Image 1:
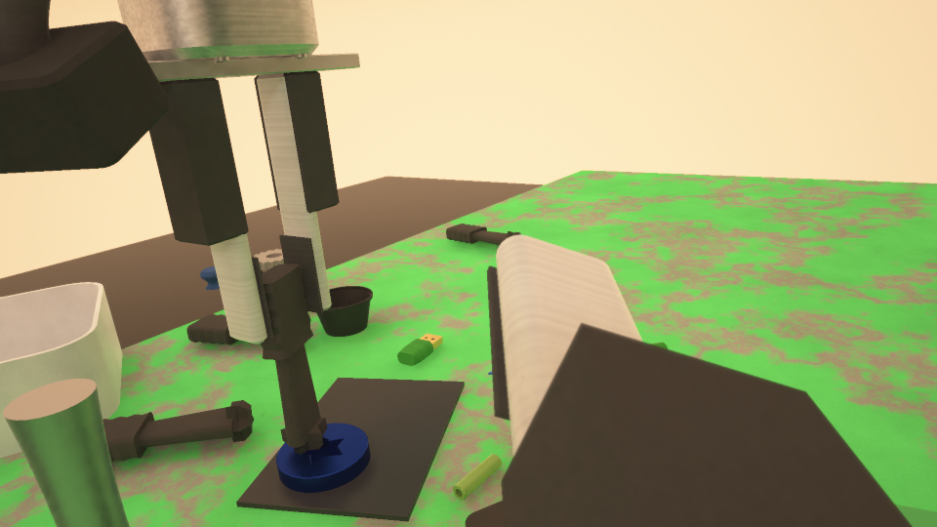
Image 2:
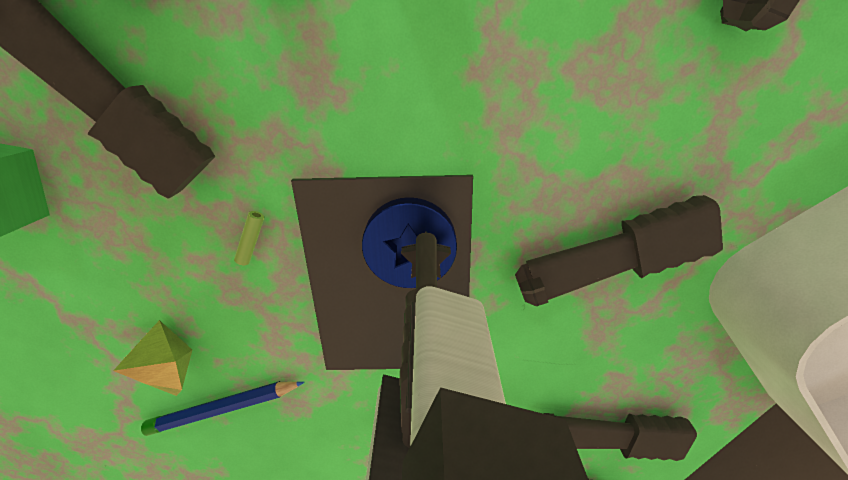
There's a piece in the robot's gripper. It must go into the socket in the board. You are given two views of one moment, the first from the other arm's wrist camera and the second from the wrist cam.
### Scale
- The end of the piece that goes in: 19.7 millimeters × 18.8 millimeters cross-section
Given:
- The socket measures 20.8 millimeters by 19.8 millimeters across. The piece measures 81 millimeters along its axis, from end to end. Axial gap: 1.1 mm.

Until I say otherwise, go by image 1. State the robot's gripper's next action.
Shift the piece 6.0 mm right and 3.6 mm toward the camera. Then slide it straight in.
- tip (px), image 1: (307, 445)
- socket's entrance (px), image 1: (322, 448)
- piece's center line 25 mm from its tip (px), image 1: (298, 396)
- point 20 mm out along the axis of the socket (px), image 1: (315, 408)
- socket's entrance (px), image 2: (409, 248)
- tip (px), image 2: (426, 249)
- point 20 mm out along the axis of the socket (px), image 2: (407, 273)
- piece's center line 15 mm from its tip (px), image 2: (426, 267)
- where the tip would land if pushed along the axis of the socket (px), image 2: (426, 248)
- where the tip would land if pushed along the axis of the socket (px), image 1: (308, 447)
